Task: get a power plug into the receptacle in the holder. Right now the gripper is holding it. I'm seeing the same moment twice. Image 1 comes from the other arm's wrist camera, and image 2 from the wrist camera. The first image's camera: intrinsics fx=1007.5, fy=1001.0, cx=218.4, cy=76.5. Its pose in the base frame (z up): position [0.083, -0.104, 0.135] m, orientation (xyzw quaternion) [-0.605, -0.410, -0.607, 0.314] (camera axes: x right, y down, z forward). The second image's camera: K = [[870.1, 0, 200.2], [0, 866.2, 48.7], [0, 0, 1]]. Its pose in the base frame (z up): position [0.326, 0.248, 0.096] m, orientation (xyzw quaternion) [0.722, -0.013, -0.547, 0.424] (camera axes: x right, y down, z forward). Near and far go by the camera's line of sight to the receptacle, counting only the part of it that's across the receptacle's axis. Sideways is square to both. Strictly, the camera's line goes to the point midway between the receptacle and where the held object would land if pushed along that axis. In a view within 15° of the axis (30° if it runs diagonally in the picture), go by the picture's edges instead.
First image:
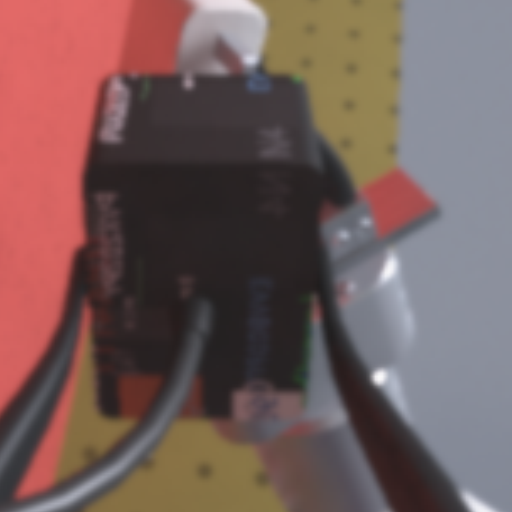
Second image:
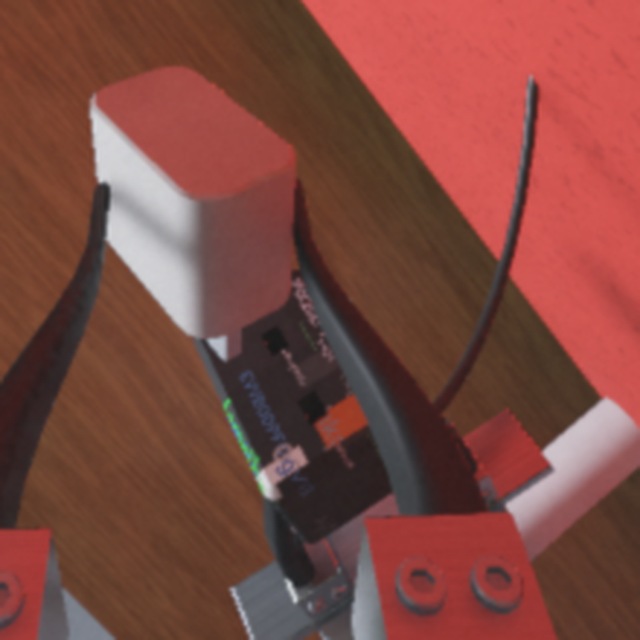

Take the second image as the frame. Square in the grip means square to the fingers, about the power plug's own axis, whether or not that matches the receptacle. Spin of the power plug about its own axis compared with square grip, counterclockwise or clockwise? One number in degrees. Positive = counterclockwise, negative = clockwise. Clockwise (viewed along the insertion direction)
32

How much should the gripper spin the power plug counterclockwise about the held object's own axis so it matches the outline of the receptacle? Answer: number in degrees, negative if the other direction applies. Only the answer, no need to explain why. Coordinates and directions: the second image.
-13

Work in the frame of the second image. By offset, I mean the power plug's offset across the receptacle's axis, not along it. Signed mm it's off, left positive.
10.8 mm

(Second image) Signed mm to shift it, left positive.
-10.8 mm

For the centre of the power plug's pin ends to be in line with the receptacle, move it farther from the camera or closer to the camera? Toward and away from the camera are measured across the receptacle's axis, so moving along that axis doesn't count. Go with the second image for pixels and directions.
farther

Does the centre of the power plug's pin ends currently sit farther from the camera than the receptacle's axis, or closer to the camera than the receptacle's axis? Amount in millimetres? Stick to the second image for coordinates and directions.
closer, 9.4 mm

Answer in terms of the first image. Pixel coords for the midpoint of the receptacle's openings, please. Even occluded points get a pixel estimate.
(193, 205)

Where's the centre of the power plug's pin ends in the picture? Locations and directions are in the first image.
(237, 112)

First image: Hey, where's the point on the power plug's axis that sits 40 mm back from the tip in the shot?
(175, 40)

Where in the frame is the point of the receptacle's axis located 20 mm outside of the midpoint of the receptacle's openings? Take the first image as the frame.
(194, 148)

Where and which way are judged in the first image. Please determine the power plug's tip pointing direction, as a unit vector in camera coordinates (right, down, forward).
[0.40, 0.46, -0.79]

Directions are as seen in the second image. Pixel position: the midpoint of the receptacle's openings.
(293, 372)

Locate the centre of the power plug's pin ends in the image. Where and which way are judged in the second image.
(194, 313)

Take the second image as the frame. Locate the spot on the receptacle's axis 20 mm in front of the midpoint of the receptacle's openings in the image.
(266, 332)

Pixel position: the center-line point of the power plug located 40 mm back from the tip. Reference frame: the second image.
(189, 160)

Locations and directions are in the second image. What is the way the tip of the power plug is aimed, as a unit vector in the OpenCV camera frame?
[0.02, 0.87, 0.49]

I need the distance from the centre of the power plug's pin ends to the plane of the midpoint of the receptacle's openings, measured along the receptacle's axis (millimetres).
52.3 mm

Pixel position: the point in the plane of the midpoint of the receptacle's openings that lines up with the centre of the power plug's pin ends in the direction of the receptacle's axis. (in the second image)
(277, 427)

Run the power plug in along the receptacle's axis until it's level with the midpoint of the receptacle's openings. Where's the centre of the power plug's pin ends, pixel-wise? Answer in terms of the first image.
(244, 248)
